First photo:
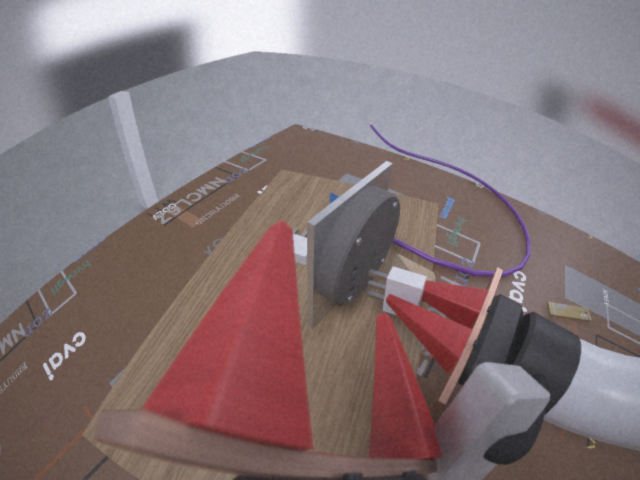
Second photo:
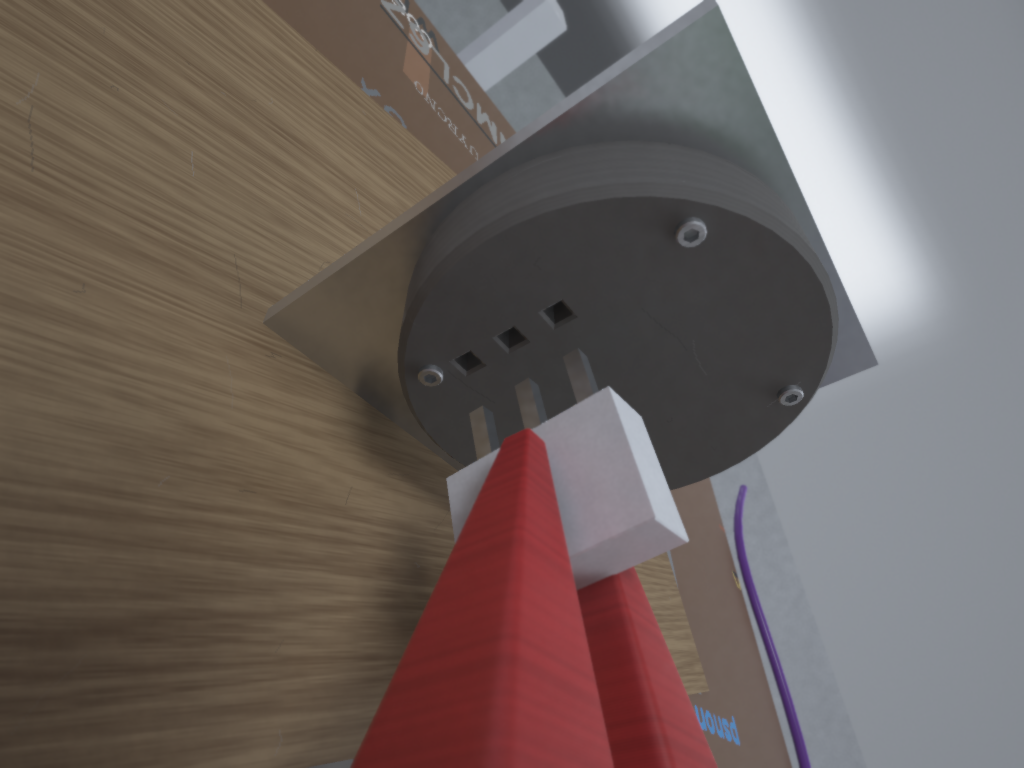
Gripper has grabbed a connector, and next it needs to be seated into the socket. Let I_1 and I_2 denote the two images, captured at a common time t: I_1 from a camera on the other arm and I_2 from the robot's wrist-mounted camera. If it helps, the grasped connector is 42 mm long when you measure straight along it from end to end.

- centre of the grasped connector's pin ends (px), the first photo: [368, 283]
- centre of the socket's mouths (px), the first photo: [353, 280]
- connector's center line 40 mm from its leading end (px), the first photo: [418, 299]
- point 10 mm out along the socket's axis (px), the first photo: [364, 286]
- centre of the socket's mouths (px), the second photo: [511, 340]
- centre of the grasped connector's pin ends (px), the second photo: [526, 385]
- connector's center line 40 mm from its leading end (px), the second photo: [571, 566]
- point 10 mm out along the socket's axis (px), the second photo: [511, 372]
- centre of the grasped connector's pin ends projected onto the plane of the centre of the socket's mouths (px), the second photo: [525, 348]
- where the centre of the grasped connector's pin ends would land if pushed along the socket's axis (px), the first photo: [356, 276]
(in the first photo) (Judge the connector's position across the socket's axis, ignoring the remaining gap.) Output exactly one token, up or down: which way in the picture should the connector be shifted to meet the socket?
down
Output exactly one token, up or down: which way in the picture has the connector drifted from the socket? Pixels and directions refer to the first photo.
up
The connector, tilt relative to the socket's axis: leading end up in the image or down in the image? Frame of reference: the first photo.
down
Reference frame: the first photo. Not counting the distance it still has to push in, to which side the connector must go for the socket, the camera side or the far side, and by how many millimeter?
To the camera side, 1.6 mm.
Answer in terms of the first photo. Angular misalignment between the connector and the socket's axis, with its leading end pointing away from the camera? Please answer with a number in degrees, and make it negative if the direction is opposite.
-1.0
